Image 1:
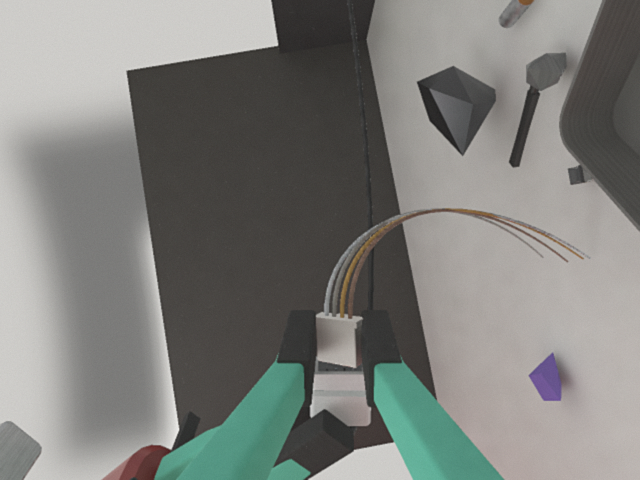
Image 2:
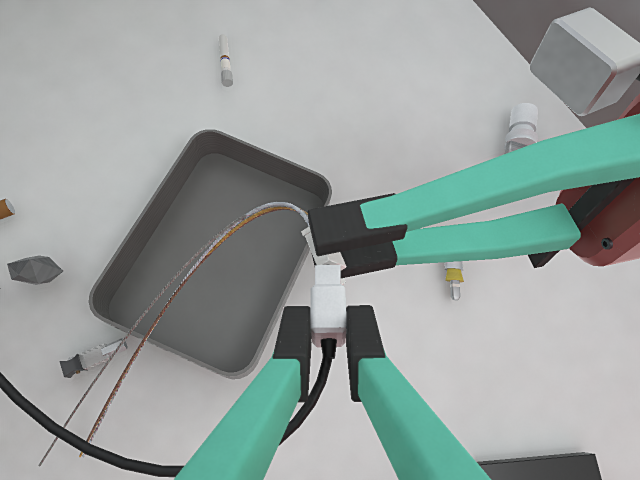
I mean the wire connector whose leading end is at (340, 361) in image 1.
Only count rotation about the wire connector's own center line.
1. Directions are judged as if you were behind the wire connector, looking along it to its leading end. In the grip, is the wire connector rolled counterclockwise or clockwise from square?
Clockwise

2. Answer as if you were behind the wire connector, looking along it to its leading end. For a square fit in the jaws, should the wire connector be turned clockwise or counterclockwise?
Counterclockwise

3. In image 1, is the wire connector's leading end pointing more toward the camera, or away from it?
Away

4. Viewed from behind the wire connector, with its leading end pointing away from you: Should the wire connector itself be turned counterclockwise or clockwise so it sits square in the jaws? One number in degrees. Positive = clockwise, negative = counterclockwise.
-30

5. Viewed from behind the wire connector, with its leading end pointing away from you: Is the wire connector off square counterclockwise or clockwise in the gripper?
Clockwise
